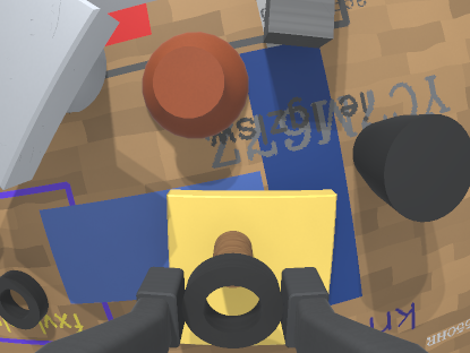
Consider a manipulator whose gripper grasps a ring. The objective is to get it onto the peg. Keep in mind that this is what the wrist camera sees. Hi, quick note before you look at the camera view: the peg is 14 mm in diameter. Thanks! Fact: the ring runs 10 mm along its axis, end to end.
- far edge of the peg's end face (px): (232, 287)

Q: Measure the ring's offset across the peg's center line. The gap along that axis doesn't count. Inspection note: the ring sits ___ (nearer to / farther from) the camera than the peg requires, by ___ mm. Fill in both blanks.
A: Farther from, 3.0 mm

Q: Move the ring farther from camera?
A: No
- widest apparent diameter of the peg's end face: 43 px
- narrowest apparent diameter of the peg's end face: 37 px
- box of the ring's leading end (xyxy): [186, 253, 279, 330]
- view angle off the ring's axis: 30 deg
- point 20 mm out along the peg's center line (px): (232, 300)

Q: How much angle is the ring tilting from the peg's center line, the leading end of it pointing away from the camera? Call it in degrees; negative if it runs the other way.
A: 0
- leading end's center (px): (232, 293)
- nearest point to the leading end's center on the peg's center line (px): (232, 285)
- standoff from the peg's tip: 11.0 mm
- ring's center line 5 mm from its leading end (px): (232, 302)
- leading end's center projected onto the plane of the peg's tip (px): (232, 277)
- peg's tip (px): (232, 269)
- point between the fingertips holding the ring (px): (232, 295)
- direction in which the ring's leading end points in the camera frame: [0.00, 0.00, 1.00]
